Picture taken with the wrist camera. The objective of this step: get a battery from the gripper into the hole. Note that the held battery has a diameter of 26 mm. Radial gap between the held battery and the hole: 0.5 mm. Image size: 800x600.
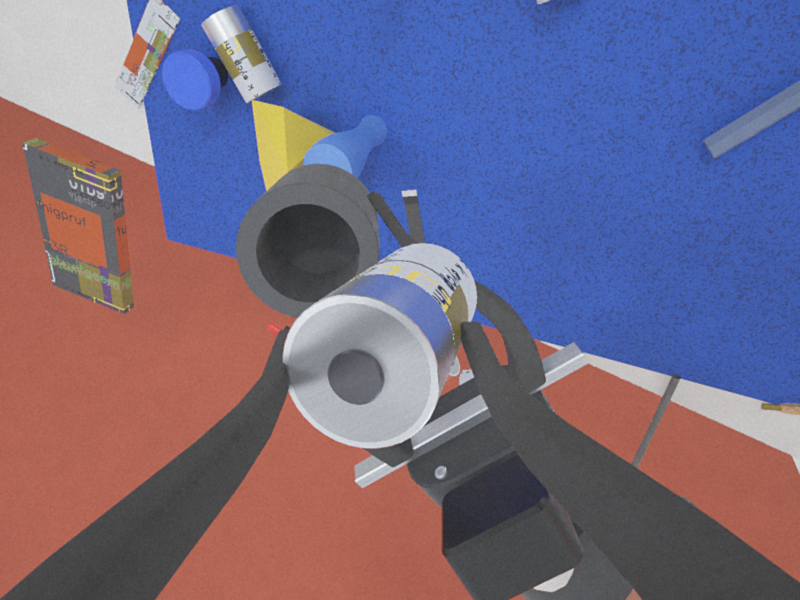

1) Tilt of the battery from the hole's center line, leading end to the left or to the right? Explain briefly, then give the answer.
Leading end at (424,295)
50 mm back along its center line: (357,375)
If it were straight, that would be at (455,412)
The difference has a component of 98.8 px to the left
At about 6.36 px/mm, that's 98.8 / 6.36 = 15.5 mm
Its rear end leans asin(15.5 / 50) = 18° that way, so its leading end points to the right
Answer: right
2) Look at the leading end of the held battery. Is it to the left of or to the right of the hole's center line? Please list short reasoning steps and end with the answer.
Leading end at (424,295), hole at (308,255)
Gap along the axis ≈ 12.8 mm
Pushed straight in, it lands at (419,277)
Its miss has a component of 111.9 px to the right
Scale that way ≈ 3.76 px/mm
Offset = 111.9 / 3.76 = 29.8 mm
Answer: right
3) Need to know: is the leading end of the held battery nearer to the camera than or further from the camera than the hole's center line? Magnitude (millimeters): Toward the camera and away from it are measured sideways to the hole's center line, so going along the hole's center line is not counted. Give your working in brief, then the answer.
Leading end at (424,295), hole at (308,255)
Gap along the axis ≈ 12.8 mm
Pushed straight in, it lands at (419,277)
Its miss has a component of 18.6 px further from the camera
Scale that way ≈ 3.57 px/mm
Offset = 18.6 / 3.57 = 5.2 mm
Answer: further, 5.2 mm
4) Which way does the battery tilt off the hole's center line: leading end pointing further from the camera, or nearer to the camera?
further
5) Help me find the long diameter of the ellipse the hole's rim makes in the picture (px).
105 px
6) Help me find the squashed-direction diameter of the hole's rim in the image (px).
97 px
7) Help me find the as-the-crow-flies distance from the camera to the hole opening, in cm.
13.7 cm
